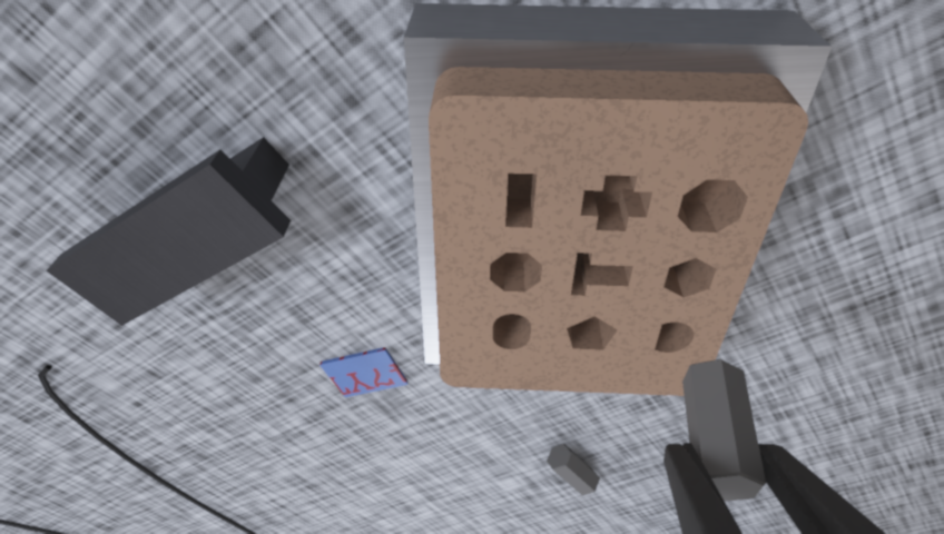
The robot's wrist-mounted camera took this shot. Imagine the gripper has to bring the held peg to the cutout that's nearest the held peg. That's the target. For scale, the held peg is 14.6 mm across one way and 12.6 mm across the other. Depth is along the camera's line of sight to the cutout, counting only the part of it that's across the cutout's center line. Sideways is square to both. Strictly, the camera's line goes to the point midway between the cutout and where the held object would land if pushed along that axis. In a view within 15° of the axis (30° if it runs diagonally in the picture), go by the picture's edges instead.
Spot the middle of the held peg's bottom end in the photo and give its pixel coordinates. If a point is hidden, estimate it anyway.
(712, 374)

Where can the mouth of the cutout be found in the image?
(689, 278)

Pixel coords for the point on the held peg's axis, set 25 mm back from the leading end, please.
(727, 471)

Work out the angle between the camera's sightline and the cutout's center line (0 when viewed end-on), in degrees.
44 degrees

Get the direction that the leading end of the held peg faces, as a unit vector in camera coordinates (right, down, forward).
[0.13, -0.73, 0.67]

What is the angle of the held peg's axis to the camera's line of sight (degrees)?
57 degrees

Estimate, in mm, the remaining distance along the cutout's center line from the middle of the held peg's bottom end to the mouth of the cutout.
34.0 mm

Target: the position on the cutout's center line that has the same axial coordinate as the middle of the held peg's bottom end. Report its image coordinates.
(721, 371)

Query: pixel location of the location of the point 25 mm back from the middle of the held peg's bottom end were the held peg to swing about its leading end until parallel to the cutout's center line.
(741, 465)

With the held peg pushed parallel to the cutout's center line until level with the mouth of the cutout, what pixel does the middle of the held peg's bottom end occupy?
(682, 281)

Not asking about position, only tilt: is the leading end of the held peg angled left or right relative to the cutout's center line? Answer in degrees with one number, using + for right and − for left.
+7

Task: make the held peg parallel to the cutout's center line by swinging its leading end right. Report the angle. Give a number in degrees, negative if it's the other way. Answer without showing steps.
-7

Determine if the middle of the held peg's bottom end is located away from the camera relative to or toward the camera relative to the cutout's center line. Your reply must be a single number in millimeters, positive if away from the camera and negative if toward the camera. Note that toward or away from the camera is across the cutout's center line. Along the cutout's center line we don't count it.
+0.4

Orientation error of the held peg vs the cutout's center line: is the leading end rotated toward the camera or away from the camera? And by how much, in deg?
Toward, 4 degrees
